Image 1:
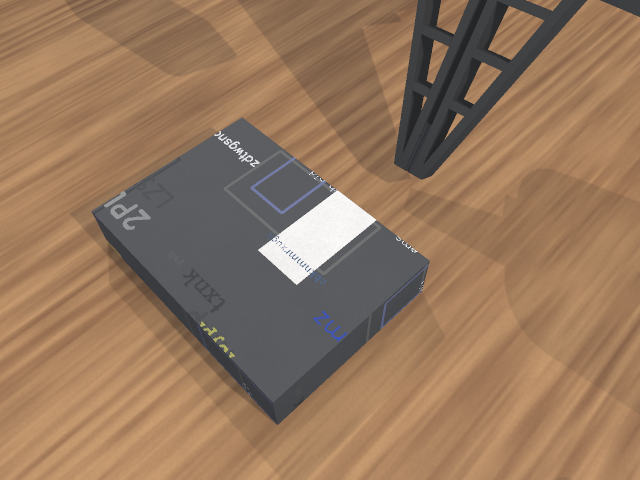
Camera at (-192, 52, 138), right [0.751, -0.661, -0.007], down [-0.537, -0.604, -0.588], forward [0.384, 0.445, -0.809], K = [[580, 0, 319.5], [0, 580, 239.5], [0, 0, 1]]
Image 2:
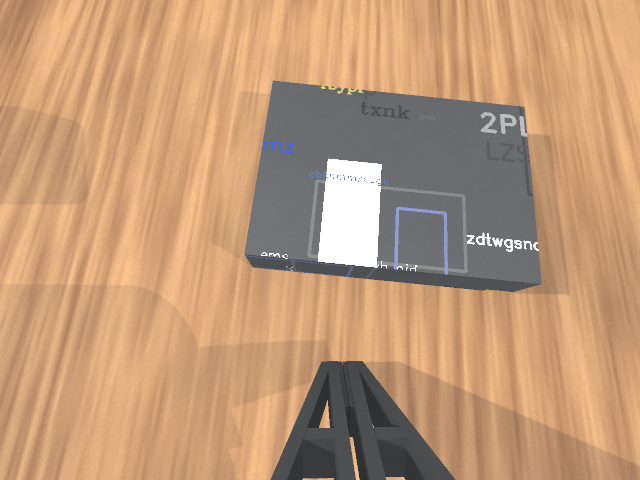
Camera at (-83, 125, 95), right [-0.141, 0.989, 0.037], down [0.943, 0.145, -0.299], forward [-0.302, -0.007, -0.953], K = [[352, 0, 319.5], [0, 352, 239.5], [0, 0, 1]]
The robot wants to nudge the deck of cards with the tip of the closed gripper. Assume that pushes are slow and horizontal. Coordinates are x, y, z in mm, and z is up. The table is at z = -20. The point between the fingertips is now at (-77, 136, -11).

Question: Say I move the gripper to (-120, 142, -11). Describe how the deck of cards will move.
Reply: It slides along with almost no turn.
